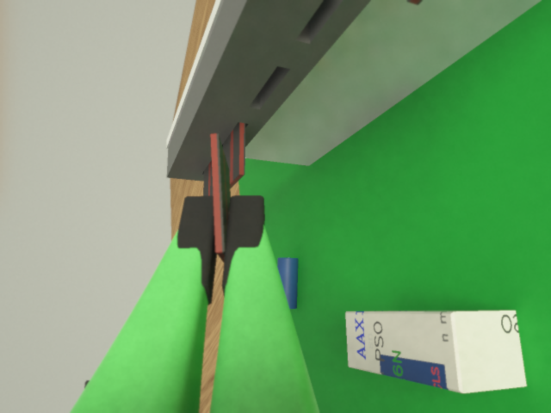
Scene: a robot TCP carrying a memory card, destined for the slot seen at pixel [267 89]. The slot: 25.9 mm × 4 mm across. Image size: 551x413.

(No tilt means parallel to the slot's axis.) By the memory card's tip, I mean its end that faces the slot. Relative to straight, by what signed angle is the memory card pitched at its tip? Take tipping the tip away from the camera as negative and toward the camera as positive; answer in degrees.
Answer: -5°
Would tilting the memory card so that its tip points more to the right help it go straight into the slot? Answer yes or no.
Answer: yes
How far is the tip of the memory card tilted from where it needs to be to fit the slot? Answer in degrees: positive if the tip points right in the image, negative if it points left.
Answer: -4°
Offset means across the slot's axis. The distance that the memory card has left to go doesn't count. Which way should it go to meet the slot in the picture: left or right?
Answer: Right
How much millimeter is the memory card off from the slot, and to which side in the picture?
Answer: 13.9 mm to the left
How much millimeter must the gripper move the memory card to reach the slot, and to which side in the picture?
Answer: 13.9 mm to the right
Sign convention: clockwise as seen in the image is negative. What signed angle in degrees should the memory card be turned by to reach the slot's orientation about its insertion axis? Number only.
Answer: -22
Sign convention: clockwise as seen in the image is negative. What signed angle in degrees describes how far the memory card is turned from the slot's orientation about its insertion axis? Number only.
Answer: 22
